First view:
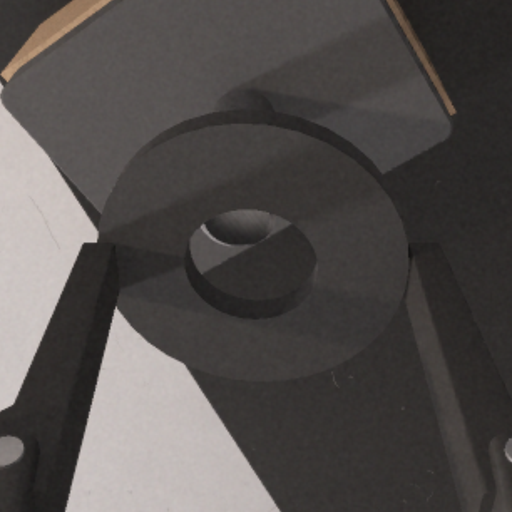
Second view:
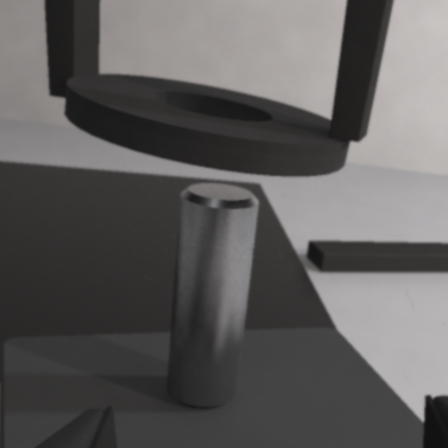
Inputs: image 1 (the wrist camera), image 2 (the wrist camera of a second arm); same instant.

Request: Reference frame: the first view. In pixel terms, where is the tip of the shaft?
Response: x=236, y=217
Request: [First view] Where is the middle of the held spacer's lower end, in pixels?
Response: x=253, y=248
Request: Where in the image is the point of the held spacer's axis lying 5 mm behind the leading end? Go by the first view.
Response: x=251, y=265
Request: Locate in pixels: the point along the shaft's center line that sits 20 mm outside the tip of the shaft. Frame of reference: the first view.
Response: x=232, y=279
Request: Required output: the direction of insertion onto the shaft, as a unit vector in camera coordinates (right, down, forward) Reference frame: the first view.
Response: [0.02, -0.56, 0.83]
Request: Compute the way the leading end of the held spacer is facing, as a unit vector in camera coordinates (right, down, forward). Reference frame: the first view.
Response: [0.09, -0.56, 0.82]
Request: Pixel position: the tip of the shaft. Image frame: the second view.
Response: x=220, y=191
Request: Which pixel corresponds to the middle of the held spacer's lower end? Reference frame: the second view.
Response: x=208, y=135
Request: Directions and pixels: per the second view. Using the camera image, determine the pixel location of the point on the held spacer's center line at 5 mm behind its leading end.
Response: x=213, y=109
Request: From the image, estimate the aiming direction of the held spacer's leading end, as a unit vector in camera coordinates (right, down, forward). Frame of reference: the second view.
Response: [-0.20, 0.90, 0.38]
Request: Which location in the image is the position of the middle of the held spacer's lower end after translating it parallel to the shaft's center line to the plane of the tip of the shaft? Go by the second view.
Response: x=204, y=188
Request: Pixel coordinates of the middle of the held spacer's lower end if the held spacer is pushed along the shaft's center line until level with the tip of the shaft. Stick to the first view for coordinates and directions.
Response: x=254, y=217
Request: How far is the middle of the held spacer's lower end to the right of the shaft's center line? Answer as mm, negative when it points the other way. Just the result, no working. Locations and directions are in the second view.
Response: -3.3
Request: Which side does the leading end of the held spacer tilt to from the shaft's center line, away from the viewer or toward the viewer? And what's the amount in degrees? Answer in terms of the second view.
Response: 1.2° away
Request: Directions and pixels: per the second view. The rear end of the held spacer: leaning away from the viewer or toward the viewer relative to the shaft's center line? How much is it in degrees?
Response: 1.2° toward
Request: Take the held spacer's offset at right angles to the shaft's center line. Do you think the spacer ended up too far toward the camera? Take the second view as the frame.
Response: No
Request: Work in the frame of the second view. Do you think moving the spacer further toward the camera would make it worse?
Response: No
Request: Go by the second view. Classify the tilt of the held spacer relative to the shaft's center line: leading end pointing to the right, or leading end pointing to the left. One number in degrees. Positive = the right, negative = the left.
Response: -4.1
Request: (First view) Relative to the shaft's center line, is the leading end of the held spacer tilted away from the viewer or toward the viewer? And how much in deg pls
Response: 0.4° toward
